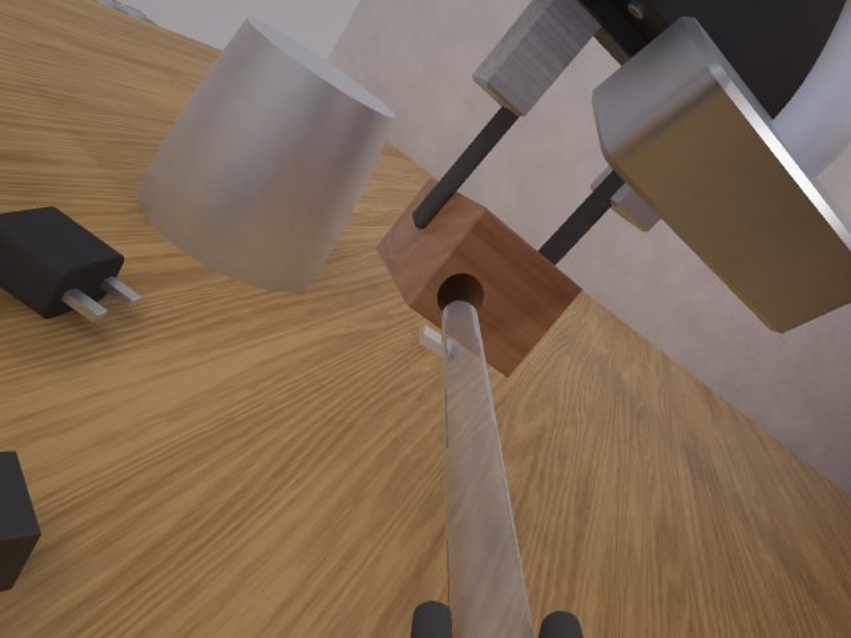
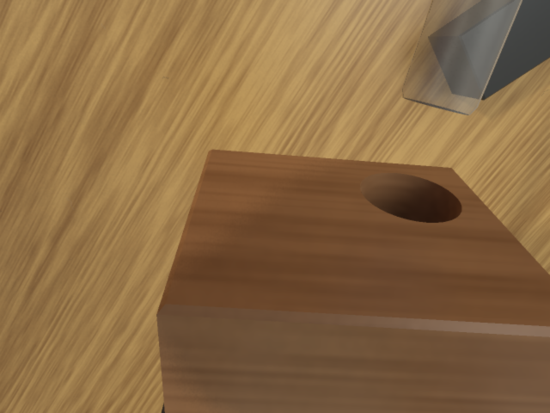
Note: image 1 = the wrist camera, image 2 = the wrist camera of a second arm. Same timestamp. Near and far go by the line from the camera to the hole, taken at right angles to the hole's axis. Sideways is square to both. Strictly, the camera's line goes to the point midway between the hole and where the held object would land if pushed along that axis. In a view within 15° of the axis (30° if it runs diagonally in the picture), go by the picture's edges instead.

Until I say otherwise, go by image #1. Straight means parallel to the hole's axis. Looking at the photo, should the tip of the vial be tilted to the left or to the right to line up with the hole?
To the left.
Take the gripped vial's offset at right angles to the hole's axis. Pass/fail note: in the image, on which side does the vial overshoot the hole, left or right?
Left
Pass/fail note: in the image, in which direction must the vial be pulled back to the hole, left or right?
Right
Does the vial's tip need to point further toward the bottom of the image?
Yes
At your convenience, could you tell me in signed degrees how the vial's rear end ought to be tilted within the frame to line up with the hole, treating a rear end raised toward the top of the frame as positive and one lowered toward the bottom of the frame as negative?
+2°
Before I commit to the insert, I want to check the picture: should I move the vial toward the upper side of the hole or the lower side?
Move it toward the upper side in the picture.
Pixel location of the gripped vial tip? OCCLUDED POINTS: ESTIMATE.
[459, 316]
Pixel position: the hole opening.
[460, 296]
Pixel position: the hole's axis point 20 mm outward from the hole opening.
[482, 322]
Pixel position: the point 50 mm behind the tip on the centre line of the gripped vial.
[470, 426]
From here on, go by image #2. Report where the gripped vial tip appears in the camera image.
[435, 106]
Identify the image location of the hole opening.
[409, 195]
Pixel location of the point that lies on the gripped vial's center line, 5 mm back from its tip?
[452, 62]
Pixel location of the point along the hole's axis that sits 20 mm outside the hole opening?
[464, 18]
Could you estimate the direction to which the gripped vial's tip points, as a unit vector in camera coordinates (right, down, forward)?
[-0.23, 0.91, 0.36]
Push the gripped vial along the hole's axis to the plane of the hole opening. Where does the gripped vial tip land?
[411, 184]
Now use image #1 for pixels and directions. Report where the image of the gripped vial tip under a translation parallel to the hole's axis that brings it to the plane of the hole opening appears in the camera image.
[449, 303]
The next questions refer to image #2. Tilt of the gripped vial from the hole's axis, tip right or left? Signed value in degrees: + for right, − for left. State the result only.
-4
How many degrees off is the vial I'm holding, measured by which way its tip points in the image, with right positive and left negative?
-4°
